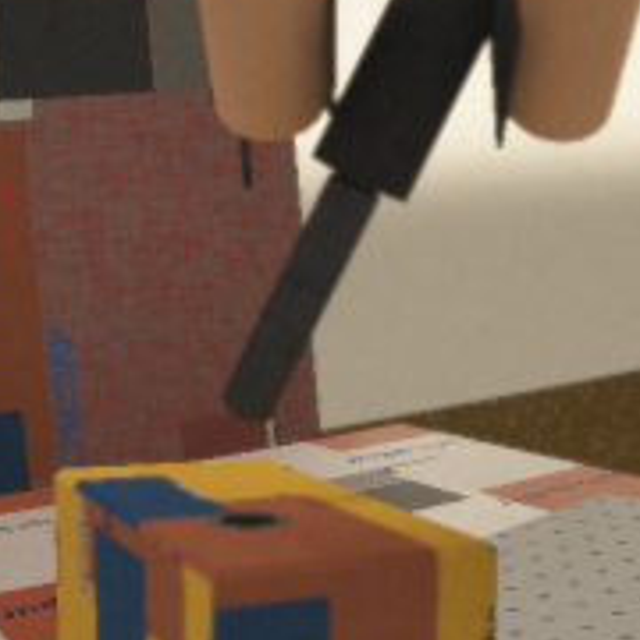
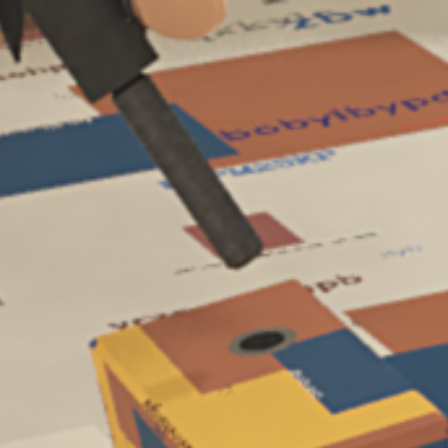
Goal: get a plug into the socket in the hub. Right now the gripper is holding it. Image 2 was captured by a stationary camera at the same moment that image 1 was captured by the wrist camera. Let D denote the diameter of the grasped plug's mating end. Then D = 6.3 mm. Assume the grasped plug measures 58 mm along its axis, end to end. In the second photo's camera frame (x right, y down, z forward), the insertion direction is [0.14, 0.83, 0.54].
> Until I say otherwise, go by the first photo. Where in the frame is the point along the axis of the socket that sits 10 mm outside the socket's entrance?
(248, 435)
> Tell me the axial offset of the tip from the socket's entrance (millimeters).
12.4 mm
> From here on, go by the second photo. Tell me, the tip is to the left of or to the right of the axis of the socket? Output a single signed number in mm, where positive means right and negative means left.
+0.6
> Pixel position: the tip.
(249, 261)
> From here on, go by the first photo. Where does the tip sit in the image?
(242, 413)
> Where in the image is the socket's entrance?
(248, 520)
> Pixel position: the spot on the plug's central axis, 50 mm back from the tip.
(439, 16)
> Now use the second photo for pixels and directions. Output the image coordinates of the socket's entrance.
(262, 341)
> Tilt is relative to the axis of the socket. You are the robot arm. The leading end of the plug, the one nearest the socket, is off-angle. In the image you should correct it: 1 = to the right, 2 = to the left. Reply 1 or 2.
2
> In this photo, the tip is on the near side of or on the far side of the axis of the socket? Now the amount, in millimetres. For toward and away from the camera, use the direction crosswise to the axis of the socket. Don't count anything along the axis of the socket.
near side, 0.4 mm
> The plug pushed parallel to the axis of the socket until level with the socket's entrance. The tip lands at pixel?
(266, 341)
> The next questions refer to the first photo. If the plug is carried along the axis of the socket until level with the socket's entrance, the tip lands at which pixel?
(242, 519)
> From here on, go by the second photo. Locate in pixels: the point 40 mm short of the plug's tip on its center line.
(83, 19)
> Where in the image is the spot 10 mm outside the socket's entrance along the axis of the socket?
(248, 277)
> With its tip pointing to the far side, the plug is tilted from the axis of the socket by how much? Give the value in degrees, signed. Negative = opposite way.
-14.4
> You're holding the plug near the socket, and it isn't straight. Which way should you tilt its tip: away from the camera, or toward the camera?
away
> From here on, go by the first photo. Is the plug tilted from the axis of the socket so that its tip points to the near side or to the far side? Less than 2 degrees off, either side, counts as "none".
far side
